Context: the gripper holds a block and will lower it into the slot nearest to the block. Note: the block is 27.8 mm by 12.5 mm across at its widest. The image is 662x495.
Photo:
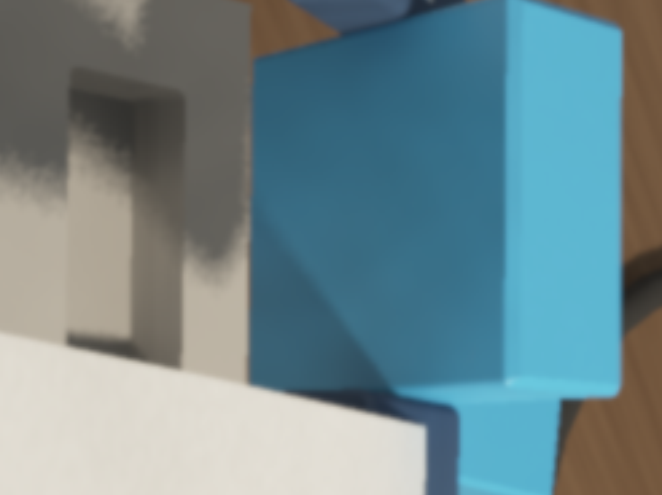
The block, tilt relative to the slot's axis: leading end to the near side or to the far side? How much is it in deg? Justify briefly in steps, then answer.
Leading end at [302, 238]
20 mm back along its center line: [480, 211]
If it were straight, that would be at [492, 216]
The difference has a component of 10.9 px to the near side
At about 8.27 px/mm, that's 10.9 / 8.27 = 1.3 mm
Its tail end leans asin(1.3 / 20) = 4° that way, so its leading end points to the far side
=> far side, 4 degrees

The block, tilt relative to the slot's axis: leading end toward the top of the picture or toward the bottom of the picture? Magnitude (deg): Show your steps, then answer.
Leading end at [302, 238]
20 mm back along its center line: [480, 211]
If it were straight, that would be at [492, 216]
The difference has a component of 6.0 px toward the top of the picture
At about 13.38 px/mm, that's 6.0 / 13.38 = 0.4 mm
Its tail end leans asin(0.4 / 20) = 1° that way, so its leading end points toward the bottom of the picture
=> down, 1 degree

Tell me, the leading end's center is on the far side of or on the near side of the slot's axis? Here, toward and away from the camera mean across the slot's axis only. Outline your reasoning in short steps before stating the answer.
Leading end at [302, 238], slot at [127, 239]
Gap along the axis ≈ 18.8 mm
Pushed straight in, it lands at [152, 255]
Its miss has a component of 22.5 px to the far side
Scale that way ≈ 8.63 px/mm
Offset = 22.5 / 8.63 = 2.6 mm
=> far side

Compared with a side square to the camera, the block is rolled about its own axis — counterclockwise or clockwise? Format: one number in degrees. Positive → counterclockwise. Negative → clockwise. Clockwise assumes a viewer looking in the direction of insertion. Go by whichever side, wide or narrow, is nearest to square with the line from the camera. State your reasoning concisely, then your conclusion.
Across its leading end, its midline runs from [301, 398] to [304, 79]
Square to the camera, that would run from [327, 395] to [277, 77]
So it's rolled about 13° clockwise
=> -13

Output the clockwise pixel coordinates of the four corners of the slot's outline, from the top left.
[69, 64], [185, 91], [181, 404], [64, 398]

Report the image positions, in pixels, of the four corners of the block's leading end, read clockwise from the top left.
[252, 67], [353, 90], [350, 401], [248, 394]

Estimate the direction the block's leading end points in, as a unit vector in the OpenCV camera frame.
[-0.72, 0.02, 0.70]

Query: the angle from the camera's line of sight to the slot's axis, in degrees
41 degrees
